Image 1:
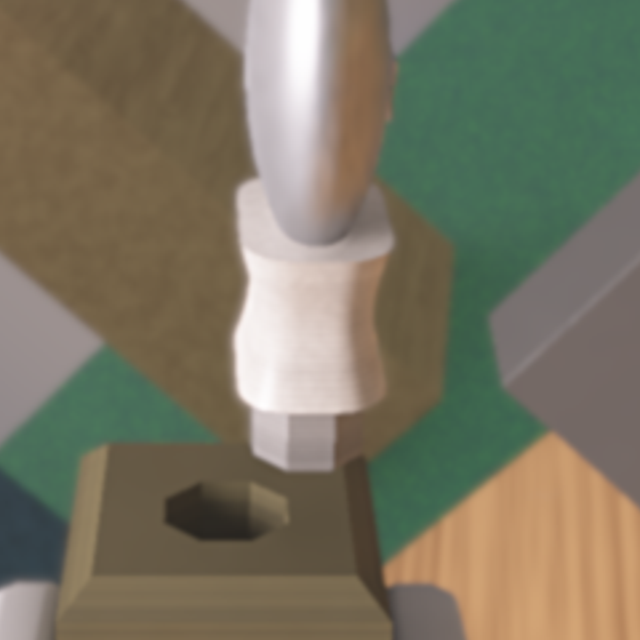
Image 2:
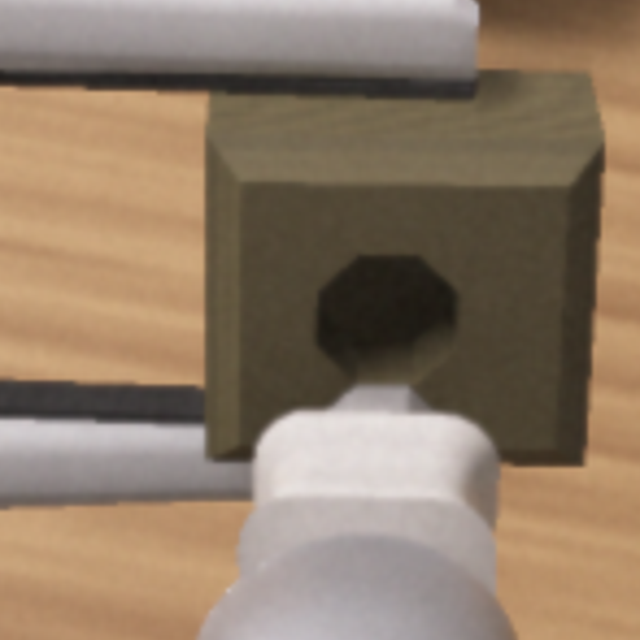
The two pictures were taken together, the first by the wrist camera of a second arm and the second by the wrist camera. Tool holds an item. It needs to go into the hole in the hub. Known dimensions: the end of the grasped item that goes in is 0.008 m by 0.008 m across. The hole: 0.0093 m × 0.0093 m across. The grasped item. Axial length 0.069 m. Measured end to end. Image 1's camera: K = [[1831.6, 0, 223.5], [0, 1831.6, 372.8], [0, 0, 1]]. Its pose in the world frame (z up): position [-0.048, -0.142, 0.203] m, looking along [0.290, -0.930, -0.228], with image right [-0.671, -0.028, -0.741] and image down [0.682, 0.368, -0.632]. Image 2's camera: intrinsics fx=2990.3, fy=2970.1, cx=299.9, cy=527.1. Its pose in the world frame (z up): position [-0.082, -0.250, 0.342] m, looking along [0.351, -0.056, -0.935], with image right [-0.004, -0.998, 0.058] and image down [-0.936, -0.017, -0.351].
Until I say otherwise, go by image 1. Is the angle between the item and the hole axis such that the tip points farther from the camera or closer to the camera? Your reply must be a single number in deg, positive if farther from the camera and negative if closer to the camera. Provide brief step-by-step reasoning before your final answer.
Tip at (306, 443)
30 mm back along its center line: (318, 51)
If it were straight, that would be at (314, 43)
The difference has a component of 7.6 px closer to the camera
At about 3.78 px/mm, that's 7.6 / 3.78 = 2.0 mm
Its rear end leans asin(2.0 / 30) = 4° that way, so its tip points farther from the camera
Answer: +4
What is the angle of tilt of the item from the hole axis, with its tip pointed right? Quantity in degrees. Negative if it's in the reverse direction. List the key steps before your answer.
Tip at (306, 443)
30 mm back along its center line: (318, 51)
If it were straight, that would be at (314, 43)
The difference has a component of 2.6 px right
At about 15.03 px/mm, that's 2.6 / 15.03 = 0.2 mm
Its rear end leans asin(0.2 / 30) = 0° that way
Answer: 0
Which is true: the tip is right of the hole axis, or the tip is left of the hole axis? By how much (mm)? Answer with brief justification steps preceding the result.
Tip at (306, 443), hole at (225, 510)
Gap along the axis ≈ 5.8 mm
Pushed straight in, it lands at (305, 512)
Its miss has a component of 79.7 px right
Scale that way ≈ 13.3 px/mm
Offset = 79.7 / 13.3 = 6.0 mm
Answer: Right, 6.0 mm
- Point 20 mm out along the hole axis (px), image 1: (225, 262)
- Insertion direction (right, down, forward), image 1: [0.00, 0.91, 0.41]
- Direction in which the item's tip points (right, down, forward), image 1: [0.00, 0.88, 0.47]
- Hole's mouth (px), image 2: (387, 320)
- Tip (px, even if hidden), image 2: (382, 440)
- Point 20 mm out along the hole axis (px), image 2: (393, 453)
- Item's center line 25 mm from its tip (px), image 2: (360, 630)
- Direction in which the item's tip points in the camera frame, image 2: [0.07, -0.46, 0.89]
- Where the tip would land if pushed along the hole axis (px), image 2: (380, 403)
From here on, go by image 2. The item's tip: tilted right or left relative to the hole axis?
Right
